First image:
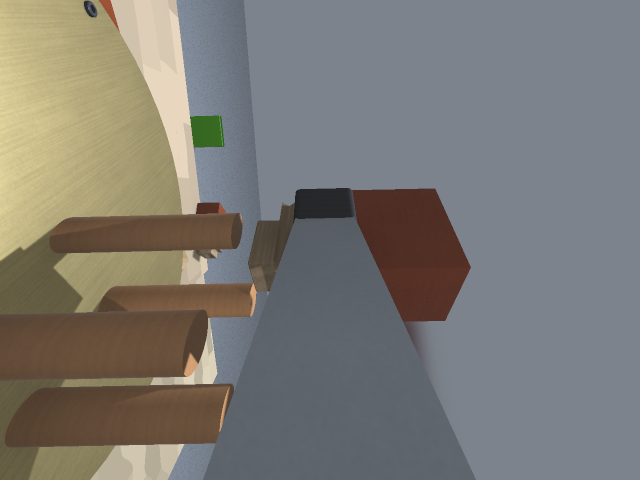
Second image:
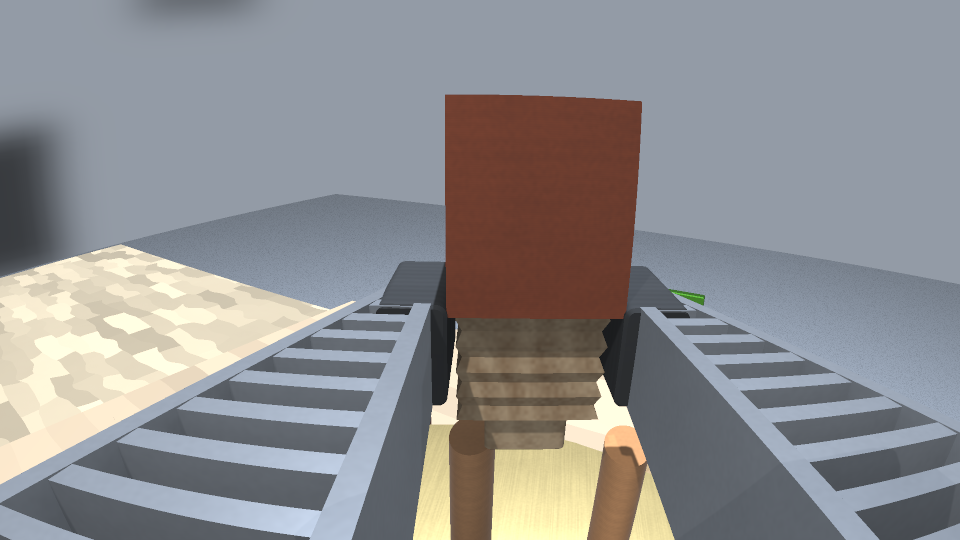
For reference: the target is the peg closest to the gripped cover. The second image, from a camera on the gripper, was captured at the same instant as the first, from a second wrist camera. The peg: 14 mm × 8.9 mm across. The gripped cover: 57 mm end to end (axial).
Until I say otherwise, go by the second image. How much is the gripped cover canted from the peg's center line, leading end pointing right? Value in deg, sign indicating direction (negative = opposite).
0

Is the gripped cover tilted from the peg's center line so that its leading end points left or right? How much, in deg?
0 deg

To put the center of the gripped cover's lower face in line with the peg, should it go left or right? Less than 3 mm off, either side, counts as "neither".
Left

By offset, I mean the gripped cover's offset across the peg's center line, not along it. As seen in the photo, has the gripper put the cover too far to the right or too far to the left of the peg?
It has put it too far to the right.

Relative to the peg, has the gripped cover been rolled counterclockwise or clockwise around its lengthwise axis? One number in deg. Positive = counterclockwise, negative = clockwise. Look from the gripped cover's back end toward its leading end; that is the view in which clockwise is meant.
8

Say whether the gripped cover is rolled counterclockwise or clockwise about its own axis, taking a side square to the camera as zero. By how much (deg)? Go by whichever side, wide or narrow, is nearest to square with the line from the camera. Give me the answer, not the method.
5 deg counterclockwise

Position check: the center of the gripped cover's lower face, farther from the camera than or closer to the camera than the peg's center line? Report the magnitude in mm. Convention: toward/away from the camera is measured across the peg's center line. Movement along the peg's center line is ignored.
2 mm closer
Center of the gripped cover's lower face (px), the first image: (257, 255)
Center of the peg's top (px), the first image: (237, 230)
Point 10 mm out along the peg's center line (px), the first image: (270, 229)
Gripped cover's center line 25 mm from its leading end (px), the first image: (336, 254)
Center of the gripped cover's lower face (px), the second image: (521, 419)
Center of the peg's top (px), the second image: (472, 434)
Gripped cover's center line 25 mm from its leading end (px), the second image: (527, 294)
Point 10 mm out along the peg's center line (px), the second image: (473, 389)
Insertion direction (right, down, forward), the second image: [-0.02, 0.96, 0.29]
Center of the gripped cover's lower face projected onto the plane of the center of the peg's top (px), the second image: (520, 440)
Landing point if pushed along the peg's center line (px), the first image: (242, 255)

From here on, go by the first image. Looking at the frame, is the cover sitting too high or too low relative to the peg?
Too low

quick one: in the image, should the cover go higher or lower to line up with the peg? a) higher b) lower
a
